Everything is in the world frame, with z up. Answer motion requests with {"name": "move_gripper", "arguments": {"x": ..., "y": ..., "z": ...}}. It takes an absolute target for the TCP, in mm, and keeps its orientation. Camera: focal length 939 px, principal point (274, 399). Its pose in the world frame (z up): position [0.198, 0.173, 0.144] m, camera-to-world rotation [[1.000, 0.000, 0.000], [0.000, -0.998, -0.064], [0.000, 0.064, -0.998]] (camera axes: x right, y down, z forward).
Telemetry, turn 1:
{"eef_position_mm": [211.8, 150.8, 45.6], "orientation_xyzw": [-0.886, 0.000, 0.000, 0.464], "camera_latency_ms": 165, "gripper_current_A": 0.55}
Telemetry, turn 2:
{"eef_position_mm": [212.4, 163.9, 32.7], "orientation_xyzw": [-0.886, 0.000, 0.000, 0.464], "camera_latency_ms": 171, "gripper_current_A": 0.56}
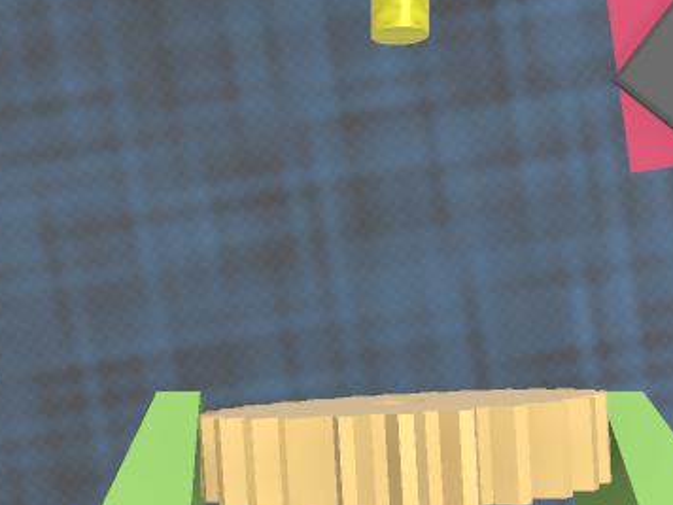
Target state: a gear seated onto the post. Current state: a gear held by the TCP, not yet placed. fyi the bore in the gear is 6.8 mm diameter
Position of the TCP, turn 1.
[211.8, 150.8, 45.6]
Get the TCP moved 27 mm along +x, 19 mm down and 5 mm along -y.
{"name": "move_gripper", "arguments": {"x": 239.4, "y": 158.9, "z": 13.7}}
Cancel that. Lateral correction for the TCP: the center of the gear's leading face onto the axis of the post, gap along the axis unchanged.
{"name": "move_gripper", "arguments": {"x": 212.5, "y": 163.9, "z": 32.8}}
